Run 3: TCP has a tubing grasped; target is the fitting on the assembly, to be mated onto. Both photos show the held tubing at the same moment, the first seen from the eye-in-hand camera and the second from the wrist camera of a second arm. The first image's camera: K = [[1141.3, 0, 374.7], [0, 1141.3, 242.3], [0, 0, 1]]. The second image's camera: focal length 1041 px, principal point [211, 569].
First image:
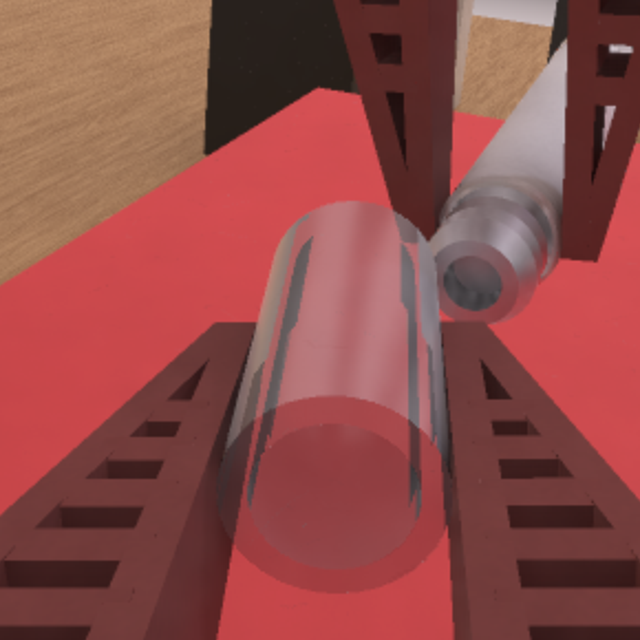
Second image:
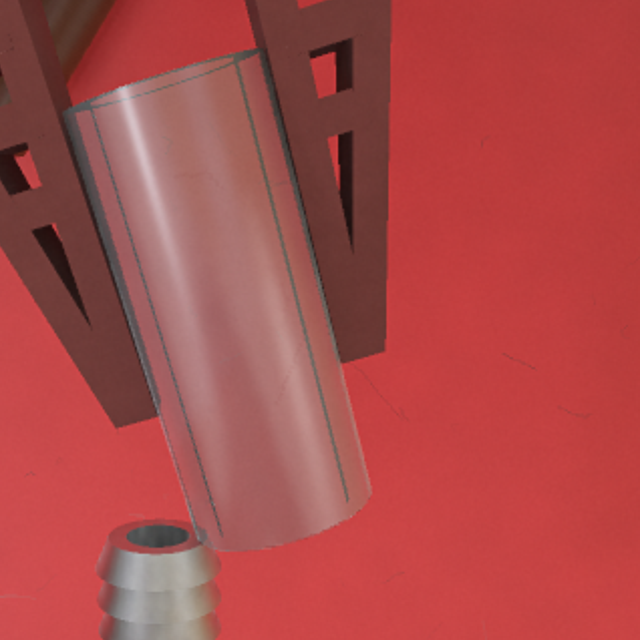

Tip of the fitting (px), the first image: [472, 283]
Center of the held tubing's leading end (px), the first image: [354, 277]
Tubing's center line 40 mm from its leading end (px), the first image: [337, 469]
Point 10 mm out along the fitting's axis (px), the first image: [452, 319]
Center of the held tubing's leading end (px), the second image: [283, 513]
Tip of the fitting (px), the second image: [158, 535]
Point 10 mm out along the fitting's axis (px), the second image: [156, 448]
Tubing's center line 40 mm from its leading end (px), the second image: [175, 129]
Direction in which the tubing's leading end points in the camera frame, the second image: [0.28, 0.89, 0.36]
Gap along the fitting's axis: 3 mm
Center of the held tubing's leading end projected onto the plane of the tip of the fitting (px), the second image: [282, 537]
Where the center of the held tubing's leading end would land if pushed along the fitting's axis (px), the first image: [361, 268]
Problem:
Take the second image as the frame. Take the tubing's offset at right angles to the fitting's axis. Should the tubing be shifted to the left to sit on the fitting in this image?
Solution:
Yes
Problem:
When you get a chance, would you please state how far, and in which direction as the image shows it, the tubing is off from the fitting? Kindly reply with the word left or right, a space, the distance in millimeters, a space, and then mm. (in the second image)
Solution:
right 14 mm
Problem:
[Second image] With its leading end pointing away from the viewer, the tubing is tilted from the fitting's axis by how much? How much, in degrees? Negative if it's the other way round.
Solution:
-0.5
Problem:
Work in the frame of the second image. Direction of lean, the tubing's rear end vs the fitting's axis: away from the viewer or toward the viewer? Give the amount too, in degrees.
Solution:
Away, 0.5°
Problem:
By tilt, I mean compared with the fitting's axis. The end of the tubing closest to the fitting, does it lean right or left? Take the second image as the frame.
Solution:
It leans right.
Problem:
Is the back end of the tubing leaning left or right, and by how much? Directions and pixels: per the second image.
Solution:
Left, 16.3°
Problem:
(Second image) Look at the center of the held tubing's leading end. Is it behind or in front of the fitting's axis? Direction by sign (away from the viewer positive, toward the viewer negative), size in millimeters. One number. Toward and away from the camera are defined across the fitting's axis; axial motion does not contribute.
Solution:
0
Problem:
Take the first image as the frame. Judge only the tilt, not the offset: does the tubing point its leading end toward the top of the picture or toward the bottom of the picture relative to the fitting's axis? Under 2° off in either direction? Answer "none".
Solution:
none
